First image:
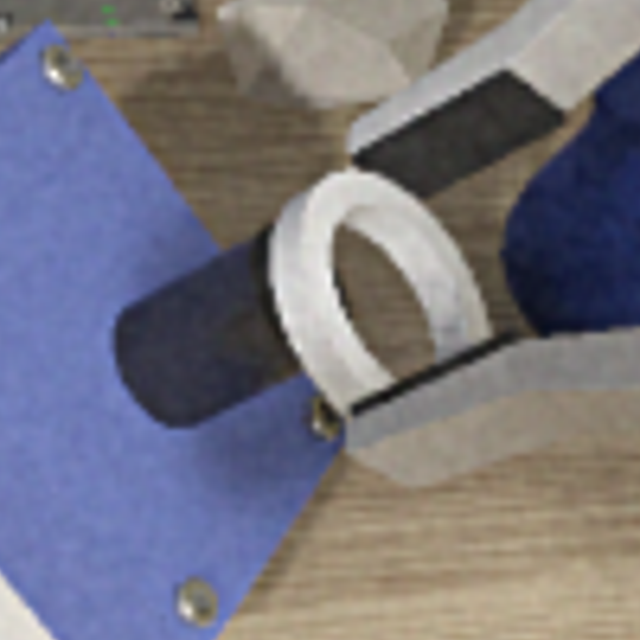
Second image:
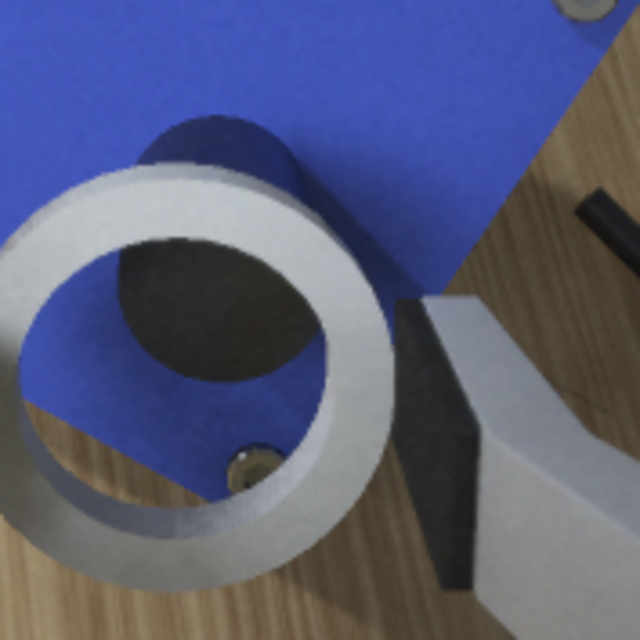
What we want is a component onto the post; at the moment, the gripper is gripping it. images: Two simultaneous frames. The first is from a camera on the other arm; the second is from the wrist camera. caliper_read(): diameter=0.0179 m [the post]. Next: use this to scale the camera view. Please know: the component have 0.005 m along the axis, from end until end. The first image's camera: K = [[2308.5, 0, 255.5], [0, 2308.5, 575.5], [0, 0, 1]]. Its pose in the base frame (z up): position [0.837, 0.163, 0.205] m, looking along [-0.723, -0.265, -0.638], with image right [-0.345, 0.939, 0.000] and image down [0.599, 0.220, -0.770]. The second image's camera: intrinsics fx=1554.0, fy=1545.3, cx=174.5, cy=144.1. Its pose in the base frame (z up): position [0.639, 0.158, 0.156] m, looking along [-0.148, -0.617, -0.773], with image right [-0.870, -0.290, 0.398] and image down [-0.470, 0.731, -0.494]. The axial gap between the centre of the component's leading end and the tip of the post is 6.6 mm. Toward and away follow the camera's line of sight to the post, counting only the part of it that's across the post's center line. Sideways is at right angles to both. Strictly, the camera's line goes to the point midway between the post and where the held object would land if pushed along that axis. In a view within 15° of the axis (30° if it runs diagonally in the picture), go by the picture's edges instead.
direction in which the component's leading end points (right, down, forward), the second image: [-0.03, -0.22, 0.98]
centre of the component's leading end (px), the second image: (173, 366)
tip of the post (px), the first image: (301, 292)
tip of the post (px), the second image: (224, 282)
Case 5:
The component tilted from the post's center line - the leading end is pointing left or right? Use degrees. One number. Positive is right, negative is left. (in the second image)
-2
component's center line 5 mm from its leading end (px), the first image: (398, 300)
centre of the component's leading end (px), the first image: (367, 317)
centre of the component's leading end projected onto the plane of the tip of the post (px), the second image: (173, 337)
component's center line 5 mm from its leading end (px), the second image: (175, 389)
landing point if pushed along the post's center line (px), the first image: (327, 337)
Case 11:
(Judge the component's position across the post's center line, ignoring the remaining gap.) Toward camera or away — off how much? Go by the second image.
5 mm away from the camera.
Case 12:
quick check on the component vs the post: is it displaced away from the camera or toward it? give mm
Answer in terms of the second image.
away from the camera, 5 mm
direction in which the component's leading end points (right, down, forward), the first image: [-0.70, 0.33, 0.63]
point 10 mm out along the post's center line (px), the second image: (228, 324)
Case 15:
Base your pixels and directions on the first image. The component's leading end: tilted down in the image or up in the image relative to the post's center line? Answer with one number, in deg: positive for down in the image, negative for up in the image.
+2
